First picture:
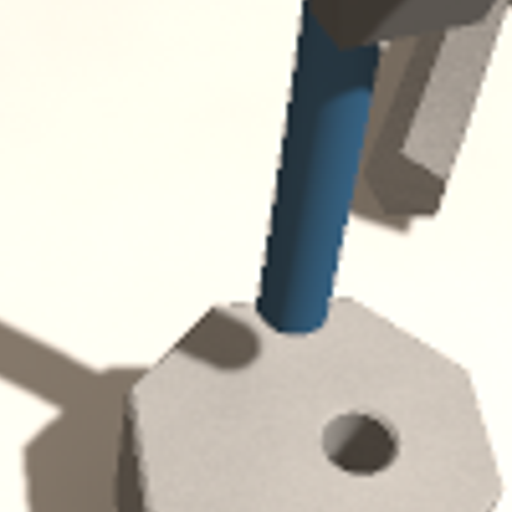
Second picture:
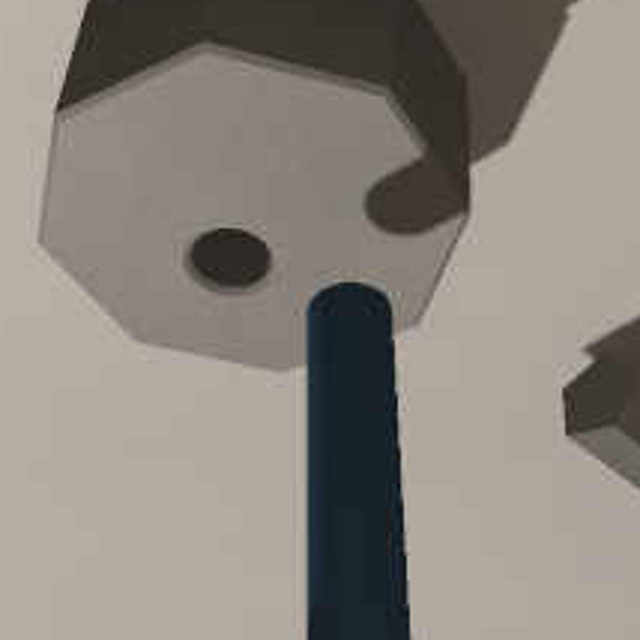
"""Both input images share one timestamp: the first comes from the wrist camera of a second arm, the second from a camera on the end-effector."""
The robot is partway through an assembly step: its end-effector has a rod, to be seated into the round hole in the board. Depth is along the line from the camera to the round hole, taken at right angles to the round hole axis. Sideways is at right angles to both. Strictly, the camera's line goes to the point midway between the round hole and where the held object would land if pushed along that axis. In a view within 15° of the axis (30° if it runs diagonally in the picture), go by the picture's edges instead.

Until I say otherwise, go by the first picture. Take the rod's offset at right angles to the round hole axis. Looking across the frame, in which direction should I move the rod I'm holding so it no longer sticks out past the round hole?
To the right.
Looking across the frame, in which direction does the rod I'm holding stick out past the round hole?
To the left.
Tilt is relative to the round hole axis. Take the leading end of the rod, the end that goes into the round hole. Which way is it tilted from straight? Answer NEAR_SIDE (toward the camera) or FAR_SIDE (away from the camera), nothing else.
NEAR_SIDE
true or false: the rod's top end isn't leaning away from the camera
false
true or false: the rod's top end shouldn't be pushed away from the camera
true
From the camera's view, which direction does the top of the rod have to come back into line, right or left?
Right
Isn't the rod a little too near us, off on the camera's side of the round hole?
No
